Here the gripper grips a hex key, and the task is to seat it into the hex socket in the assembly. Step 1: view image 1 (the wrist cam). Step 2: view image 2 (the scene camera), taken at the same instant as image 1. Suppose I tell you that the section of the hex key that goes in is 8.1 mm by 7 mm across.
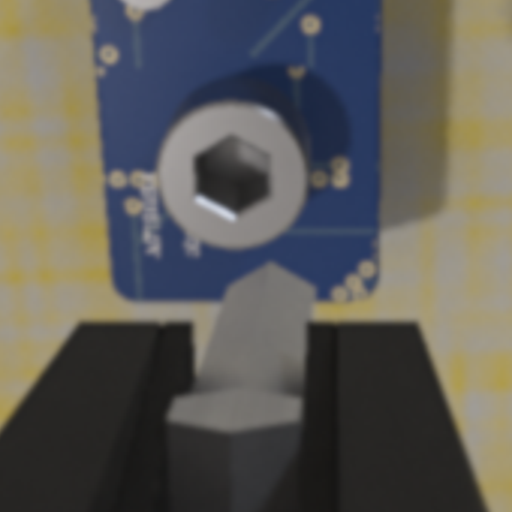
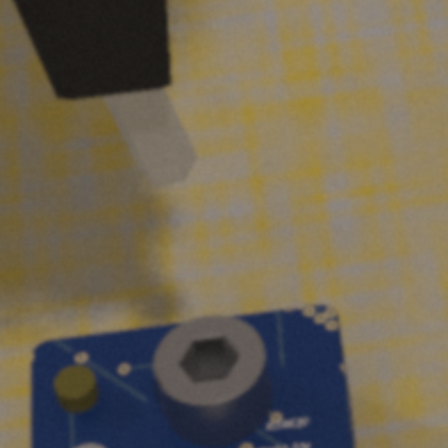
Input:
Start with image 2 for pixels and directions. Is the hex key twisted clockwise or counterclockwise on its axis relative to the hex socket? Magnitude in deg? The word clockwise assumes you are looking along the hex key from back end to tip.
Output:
Clockwise, 0.2 degrees

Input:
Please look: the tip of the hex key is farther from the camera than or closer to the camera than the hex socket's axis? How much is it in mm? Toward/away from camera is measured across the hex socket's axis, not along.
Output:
Farther, 5.5 mm

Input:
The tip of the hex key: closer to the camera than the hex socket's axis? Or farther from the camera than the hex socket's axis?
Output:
Farther

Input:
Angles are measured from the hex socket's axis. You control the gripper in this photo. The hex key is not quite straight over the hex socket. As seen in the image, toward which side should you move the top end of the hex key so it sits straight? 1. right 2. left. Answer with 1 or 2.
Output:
1

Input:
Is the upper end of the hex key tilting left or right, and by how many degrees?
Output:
Left, 9.9 degrees

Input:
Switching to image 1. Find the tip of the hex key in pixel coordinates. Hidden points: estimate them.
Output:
(271, 309)

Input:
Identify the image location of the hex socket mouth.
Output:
(232, 177)

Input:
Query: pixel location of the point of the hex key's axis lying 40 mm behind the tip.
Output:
(238, 471)

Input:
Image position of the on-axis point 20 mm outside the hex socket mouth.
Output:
(219, 244)

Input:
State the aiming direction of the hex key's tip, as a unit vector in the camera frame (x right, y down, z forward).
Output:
[0.01, -0.28, 0.96]

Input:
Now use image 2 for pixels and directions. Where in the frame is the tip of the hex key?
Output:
(170, 166)

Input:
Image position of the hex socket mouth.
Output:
(208, 357)

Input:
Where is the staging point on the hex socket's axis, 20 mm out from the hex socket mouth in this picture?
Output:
(190, 271)

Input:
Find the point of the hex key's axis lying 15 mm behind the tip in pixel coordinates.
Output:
(135, 96)

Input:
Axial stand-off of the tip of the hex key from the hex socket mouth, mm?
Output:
36.2 mm

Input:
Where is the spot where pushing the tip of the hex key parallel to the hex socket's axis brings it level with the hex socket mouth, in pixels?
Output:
(204, 328)

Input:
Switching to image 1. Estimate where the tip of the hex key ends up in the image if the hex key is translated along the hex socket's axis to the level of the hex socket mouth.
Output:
(284, 174)
